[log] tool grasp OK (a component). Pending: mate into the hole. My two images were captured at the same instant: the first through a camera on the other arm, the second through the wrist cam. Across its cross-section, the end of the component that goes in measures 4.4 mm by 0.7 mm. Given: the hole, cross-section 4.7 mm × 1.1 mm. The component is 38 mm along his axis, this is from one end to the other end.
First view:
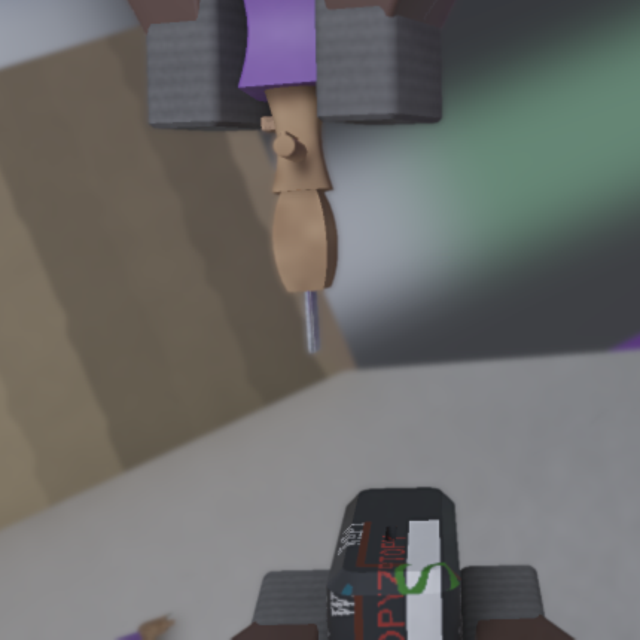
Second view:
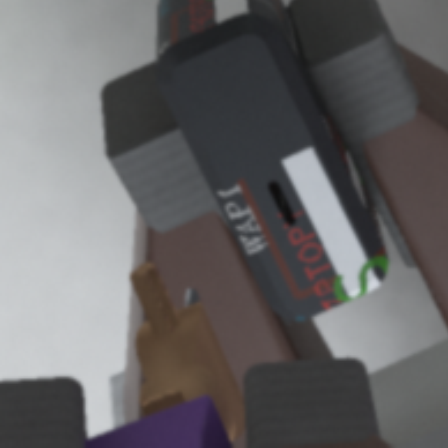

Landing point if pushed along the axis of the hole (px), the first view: (318, 526)
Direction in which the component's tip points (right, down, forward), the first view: [0.08, 1.00, -0.04]
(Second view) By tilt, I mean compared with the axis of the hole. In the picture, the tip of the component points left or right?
right
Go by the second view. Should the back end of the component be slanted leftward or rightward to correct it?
It should be slanted rightward.
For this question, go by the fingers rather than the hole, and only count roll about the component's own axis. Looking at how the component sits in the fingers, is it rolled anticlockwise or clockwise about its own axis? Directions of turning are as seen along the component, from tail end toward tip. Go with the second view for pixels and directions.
Anticlockwise
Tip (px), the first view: (314, 351)
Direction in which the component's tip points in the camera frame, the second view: [0.02, -0.16, 0.99]
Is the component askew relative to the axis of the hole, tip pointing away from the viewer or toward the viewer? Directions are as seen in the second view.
Away
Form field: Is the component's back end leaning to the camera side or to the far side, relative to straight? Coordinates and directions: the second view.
The back end leans 2° to the camera side.
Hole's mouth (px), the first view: (391, 533)
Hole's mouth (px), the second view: (282, 203)
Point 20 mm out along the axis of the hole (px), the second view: (297, 315)
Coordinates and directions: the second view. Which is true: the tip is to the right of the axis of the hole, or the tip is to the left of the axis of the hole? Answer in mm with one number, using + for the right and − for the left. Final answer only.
-7.7
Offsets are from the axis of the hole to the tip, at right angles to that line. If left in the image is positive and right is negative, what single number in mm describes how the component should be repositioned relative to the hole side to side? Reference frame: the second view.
-7.7 mm
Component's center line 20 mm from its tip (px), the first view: (300, 149)
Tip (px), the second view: (200, 309)
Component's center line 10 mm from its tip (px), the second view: (192, 372)
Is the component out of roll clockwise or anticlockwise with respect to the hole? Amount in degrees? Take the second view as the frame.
3° clockwise
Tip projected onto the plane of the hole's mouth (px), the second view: (197, 213)
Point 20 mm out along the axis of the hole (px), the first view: (386, 326)
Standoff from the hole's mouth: 17.4 mm
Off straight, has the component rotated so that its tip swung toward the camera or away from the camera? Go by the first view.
Toward the camera
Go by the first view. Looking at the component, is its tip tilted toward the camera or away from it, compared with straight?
toward
